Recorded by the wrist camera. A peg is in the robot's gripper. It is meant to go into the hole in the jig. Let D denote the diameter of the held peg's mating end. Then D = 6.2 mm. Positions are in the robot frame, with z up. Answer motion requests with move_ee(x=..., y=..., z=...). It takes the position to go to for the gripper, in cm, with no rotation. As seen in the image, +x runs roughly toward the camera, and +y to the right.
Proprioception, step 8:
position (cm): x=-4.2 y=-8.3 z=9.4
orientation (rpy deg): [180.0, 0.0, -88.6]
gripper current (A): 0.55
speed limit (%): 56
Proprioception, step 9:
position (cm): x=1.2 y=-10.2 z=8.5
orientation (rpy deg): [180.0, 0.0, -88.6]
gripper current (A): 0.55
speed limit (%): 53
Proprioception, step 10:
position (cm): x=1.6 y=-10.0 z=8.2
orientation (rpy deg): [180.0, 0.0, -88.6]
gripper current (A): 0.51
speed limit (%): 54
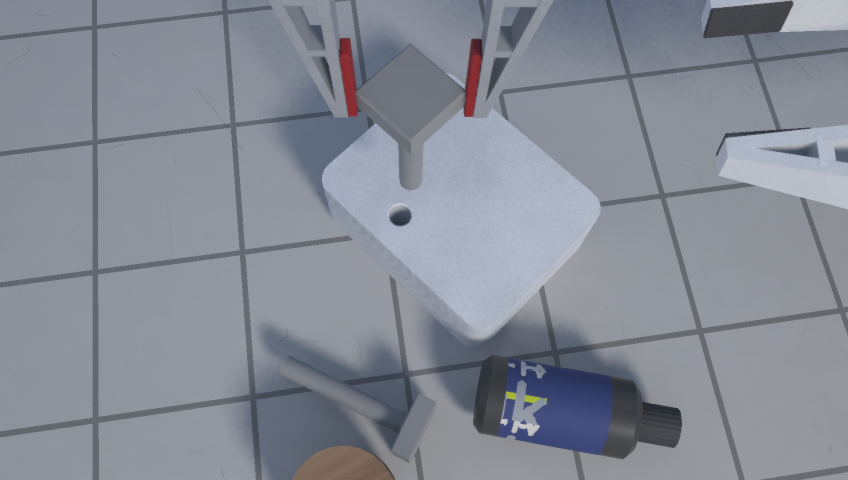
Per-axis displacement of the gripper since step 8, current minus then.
x=5.8 y=-1.7 z=-1.2

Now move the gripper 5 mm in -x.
move_ee(x=1.1, y=-10.0, z=8.2)
